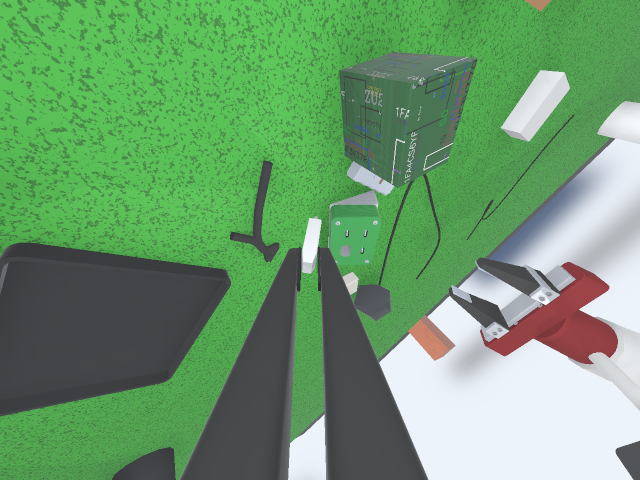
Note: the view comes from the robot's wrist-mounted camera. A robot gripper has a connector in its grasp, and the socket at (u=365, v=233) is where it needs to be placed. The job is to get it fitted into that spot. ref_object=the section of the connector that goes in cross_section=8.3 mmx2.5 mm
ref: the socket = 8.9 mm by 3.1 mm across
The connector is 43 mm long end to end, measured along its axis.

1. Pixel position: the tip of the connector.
(315, 220)
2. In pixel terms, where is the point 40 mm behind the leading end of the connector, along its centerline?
(307, 263)
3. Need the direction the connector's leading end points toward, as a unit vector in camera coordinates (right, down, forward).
[0.10, -0.68, 0.73]
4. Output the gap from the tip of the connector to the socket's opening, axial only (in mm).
25 mm
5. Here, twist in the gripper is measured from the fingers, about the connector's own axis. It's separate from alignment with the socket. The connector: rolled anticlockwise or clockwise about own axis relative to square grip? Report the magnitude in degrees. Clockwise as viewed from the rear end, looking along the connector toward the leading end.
Unclear from this view: somewhere between 11° clockwise and 23° anticlockwise. A closer look or another angle would help.
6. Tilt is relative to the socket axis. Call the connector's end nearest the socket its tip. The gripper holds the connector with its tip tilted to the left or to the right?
The tip is tilted to the right.
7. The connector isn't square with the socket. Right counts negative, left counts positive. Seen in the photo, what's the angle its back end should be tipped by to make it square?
-7°
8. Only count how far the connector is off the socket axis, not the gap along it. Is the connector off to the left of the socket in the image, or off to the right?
It's off to the left.
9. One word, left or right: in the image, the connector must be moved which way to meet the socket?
right
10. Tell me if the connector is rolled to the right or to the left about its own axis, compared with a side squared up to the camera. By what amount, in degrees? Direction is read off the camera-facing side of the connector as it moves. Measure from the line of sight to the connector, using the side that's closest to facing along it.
Hard to tell from this view: somewhere between 15° left and 19° right. I'd look again from closer, or from another side.
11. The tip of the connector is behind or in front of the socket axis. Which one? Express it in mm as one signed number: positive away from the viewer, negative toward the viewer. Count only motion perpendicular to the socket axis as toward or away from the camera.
-43
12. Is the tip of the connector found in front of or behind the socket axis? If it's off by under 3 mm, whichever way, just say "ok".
in front
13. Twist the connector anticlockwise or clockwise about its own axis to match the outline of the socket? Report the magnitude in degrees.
Hard to tell from this view: probably between 0° and 35° anticlockwise. A closer look or another angle would help.
